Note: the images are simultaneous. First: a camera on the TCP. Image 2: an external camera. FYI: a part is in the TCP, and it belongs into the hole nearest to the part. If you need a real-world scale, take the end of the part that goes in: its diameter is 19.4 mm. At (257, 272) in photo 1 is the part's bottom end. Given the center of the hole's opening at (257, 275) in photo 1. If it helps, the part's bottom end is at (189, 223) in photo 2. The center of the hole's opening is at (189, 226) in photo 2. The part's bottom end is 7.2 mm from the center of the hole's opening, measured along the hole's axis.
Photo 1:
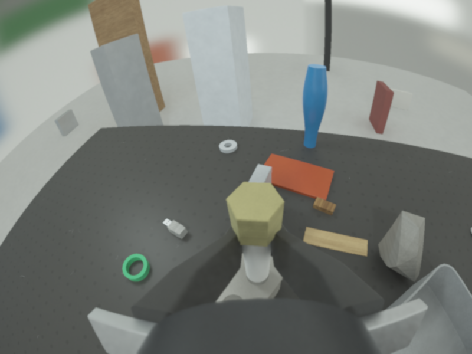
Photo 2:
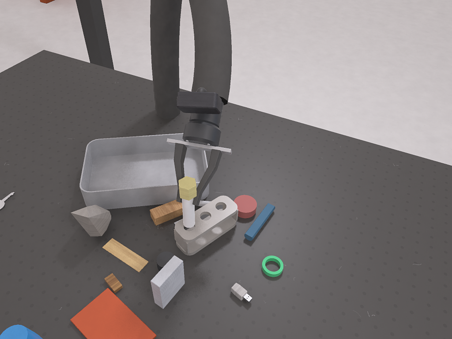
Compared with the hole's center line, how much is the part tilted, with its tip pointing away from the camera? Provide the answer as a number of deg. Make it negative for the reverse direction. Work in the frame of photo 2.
0
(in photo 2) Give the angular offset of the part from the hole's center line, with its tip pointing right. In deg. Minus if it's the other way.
0
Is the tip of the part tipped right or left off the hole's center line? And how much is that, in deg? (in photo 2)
0 degrees
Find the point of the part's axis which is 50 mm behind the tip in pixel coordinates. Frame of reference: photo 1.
(256, 245)
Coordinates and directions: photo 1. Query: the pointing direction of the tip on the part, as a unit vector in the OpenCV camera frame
[0.11, 0.72, 0.68]
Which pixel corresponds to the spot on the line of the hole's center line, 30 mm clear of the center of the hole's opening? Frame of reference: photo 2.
(188, 214)
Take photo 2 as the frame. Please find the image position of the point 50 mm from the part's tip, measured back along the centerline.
(188, 203)
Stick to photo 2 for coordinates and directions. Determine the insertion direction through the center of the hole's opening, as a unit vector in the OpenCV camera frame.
[-0.04, 0.73, 0.68]
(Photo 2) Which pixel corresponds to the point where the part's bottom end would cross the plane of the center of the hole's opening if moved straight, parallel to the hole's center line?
(189, 226)
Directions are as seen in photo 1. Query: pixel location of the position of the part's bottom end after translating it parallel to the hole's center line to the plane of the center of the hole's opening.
(257, 275)
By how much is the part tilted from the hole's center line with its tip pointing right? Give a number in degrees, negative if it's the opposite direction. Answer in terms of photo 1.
0
